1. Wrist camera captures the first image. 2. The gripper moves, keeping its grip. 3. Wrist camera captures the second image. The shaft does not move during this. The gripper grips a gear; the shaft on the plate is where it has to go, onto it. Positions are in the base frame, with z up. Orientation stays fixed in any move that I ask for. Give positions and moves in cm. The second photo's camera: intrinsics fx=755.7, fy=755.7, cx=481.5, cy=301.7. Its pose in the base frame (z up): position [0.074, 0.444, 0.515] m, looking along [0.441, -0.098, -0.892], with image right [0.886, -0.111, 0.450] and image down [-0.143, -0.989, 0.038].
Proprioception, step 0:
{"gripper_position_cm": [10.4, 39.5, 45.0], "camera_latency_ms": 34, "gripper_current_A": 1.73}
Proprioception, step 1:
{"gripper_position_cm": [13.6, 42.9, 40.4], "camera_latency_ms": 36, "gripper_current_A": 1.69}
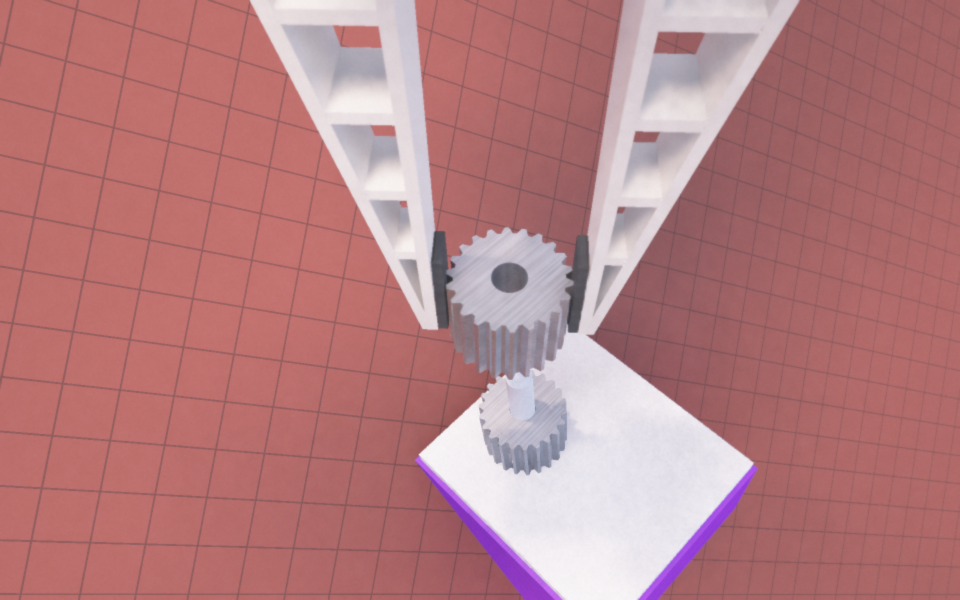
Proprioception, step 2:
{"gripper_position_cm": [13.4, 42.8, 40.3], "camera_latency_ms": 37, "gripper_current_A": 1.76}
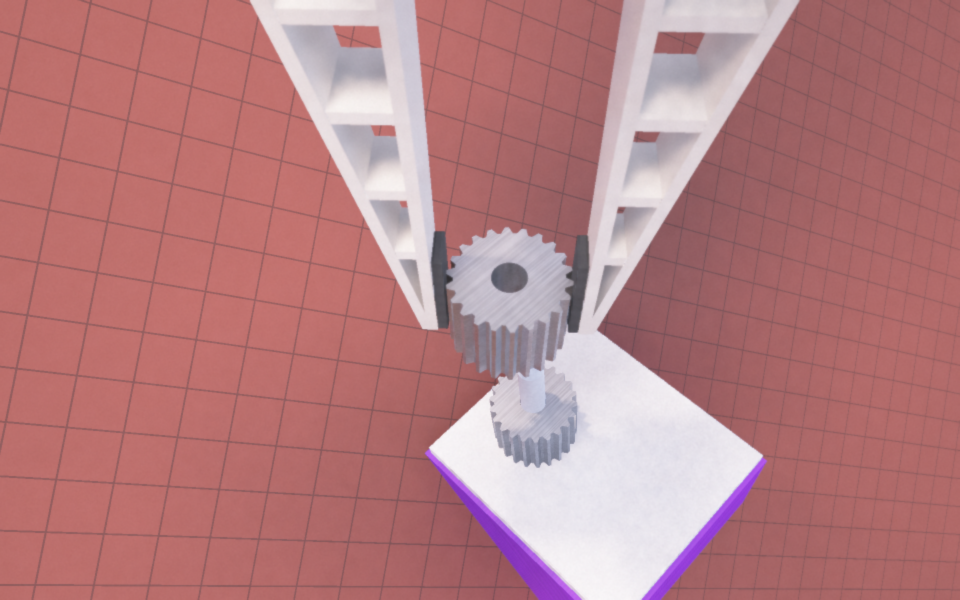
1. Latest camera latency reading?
37 ms

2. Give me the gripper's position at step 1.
[13.6, 42.9, 40.4]

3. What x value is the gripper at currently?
13.4 cm
